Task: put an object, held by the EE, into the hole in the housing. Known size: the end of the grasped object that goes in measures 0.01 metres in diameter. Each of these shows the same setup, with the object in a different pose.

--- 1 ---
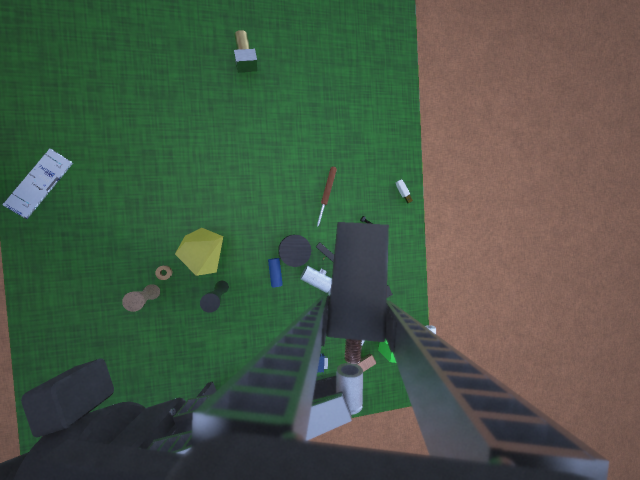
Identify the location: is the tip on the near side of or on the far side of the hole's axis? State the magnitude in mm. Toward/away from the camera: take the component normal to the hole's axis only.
0 mm

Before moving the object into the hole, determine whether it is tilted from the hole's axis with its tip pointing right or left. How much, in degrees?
3.1° left

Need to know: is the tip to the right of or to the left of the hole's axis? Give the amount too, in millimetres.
2 mm right

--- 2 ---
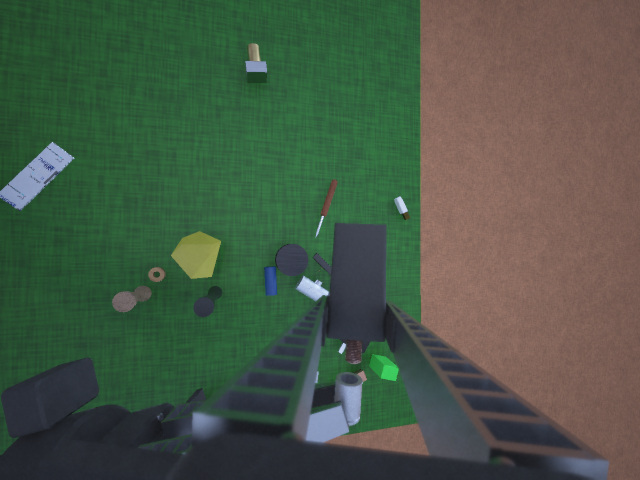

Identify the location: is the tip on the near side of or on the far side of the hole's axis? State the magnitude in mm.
3 mm to the far side

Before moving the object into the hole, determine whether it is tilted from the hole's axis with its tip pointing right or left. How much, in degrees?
1.2° right

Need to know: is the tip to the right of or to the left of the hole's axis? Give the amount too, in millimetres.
2 mm right

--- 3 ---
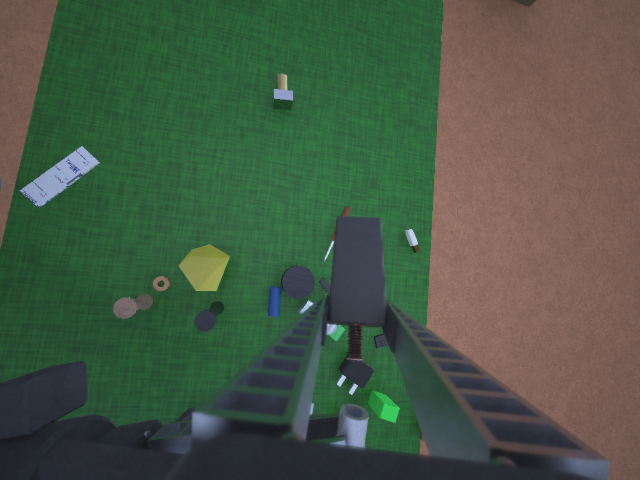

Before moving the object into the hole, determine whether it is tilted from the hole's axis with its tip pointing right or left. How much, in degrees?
7.8° right

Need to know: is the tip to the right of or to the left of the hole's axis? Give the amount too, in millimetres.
4 mm left

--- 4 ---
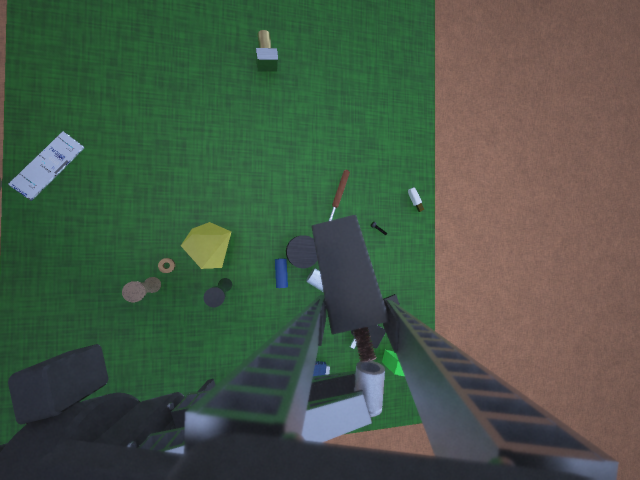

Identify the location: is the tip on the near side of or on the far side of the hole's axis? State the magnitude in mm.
4 mm to the far side

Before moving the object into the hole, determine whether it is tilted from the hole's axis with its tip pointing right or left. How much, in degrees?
19.2° right

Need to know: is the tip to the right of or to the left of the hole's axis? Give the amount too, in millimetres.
2 mm left

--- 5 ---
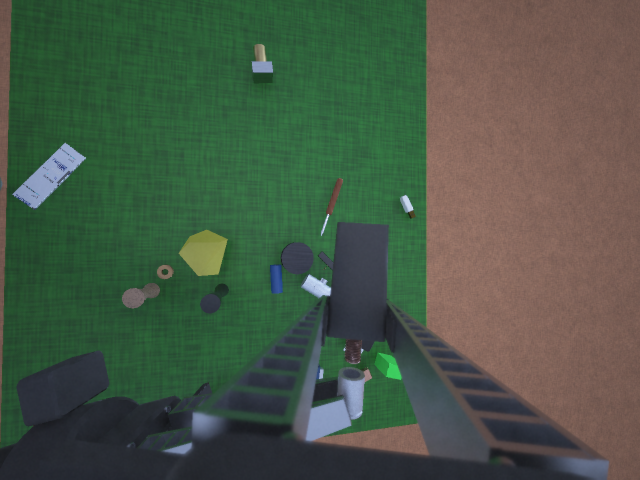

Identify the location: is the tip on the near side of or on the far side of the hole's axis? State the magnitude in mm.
0 mm

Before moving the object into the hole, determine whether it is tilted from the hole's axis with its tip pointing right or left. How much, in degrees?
0.0°

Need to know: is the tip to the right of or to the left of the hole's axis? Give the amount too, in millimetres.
0 mm

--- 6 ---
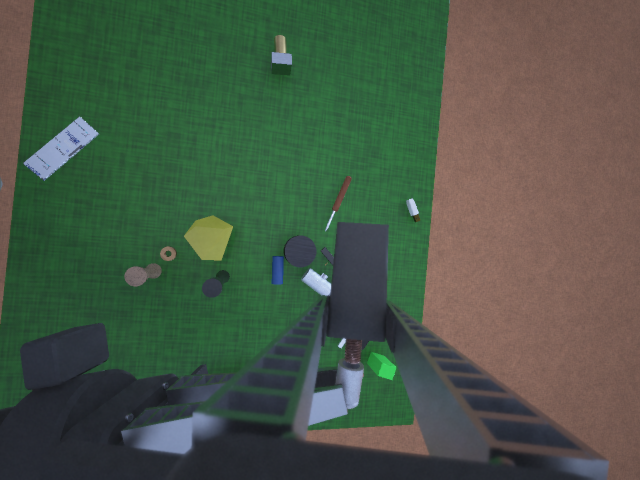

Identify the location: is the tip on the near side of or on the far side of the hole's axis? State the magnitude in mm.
3 mm to the near side

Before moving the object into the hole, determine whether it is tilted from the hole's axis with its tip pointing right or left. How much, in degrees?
4.8° right

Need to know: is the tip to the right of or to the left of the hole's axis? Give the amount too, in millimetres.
0 mm

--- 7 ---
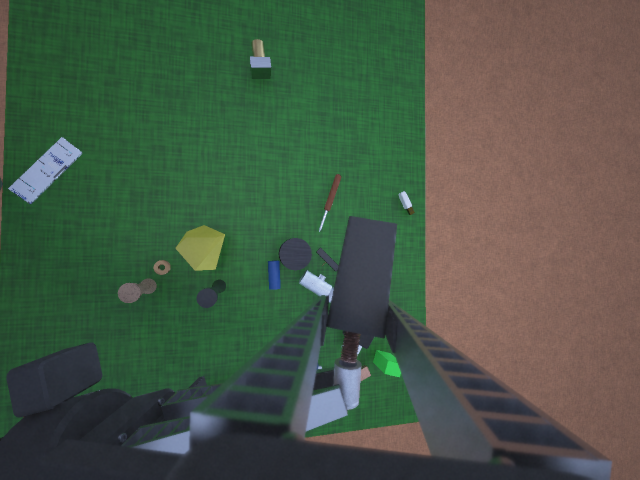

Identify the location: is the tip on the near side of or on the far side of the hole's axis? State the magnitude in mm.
1 mm to the near side

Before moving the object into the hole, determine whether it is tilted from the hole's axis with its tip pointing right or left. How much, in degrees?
5.8° left

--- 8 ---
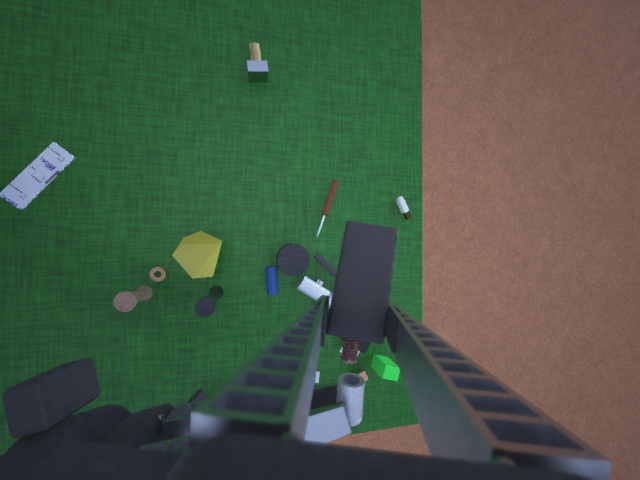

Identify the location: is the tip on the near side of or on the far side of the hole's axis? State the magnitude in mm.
3 mm to the far side

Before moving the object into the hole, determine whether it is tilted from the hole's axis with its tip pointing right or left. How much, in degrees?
5.3° left

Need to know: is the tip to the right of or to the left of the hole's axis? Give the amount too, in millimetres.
2 mm left
